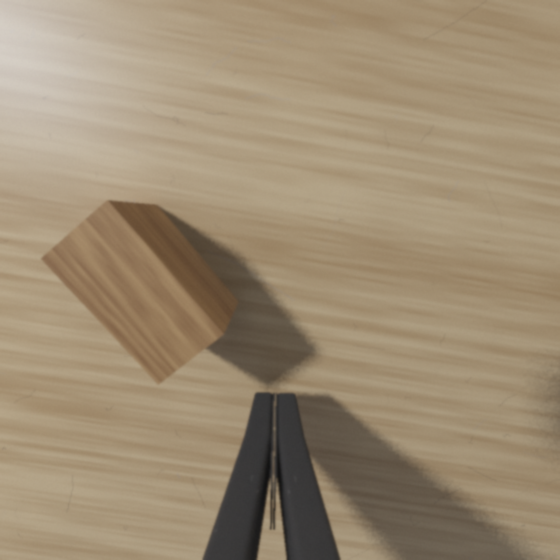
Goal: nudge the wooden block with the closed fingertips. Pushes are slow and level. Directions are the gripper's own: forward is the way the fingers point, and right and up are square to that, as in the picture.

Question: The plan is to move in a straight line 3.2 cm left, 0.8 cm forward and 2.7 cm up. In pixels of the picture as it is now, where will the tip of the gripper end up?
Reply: [178, 334]

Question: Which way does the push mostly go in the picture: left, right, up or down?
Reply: left

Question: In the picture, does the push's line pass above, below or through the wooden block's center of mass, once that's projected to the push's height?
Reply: Below it

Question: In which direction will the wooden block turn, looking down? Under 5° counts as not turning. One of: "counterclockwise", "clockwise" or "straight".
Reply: clockwise

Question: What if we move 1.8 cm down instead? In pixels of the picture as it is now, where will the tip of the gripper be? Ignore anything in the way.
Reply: [274, 448]

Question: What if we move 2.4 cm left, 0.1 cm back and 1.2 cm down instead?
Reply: [208, 437]

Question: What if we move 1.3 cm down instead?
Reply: [274, 437]

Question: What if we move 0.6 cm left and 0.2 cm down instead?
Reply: [257, 417]
